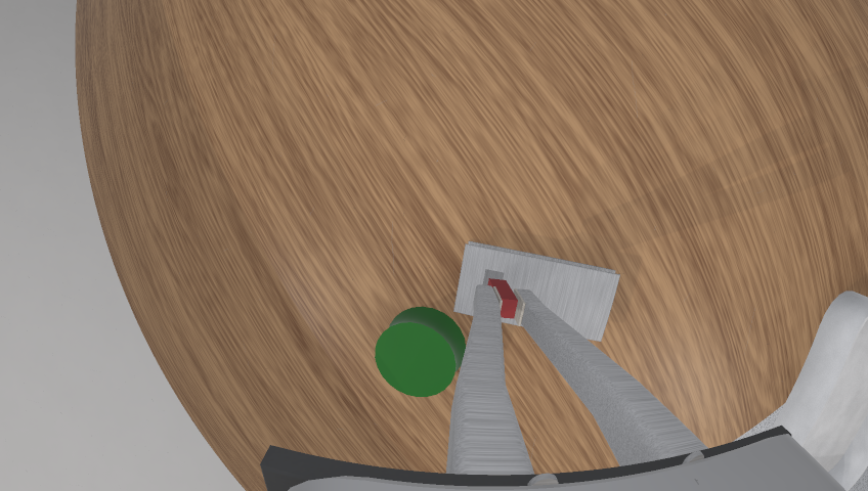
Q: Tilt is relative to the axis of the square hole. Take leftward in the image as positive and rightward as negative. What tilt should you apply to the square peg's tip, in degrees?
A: -15.4°
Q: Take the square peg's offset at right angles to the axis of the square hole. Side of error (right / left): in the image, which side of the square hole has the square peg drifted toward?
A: Right
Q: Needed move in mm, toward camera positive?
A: 1 mm
